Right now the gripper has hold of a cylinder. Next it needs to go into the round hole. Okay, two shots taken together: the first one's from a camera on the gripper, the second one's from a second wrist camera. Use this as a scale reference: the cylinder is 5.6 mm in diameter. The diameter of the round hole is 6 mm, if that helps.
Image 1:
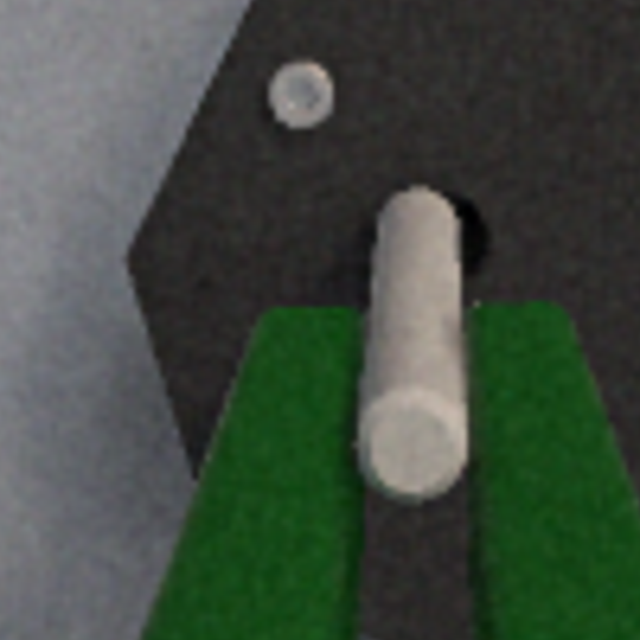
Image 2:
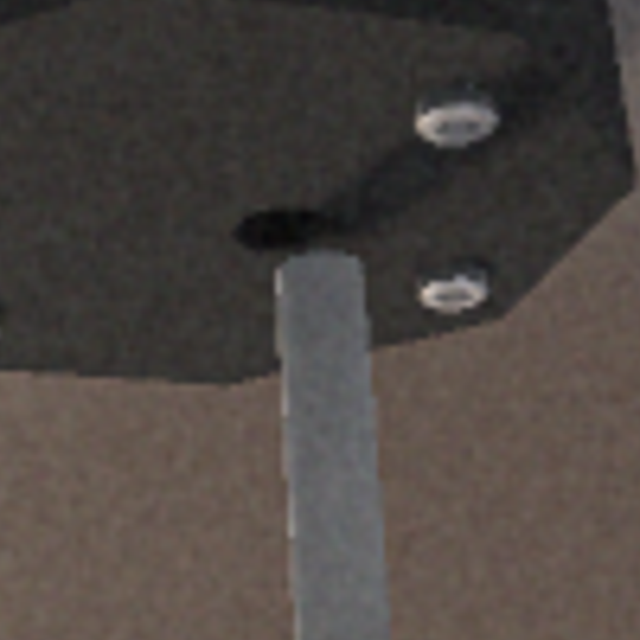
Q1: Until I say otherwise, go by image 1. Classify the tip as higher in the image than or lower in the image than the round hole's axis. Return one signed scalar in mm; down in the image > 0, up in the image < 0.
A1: -1
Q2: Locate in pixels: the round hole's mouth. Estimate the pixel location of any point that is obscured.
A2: (445, 240)
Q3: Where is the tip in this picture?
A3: (417, 227)
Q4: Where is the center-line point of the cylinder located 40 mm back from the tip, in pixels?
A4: (412, 428)
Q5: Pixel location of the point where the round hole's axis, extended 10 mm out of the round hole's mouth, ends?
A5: (446, 280)
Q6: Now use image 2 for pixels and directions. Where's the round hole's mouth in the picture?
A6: (284, 230)
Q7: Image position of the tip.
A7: (318, 260)
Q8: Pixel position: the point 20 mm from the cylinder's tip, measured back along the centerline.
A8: (339, 576)
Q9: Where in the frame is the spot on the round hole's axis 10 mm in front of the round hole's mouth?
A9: (292, 380)
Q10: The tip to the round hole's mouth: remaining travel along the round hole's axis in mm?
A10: 2 mm
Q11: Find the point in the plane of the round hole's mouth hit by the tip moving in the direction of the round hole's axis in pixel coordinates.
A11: (316, 236)
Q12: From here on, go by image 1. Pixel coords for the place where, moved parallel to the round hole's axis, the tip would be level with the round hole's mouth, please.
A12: (417, 221)
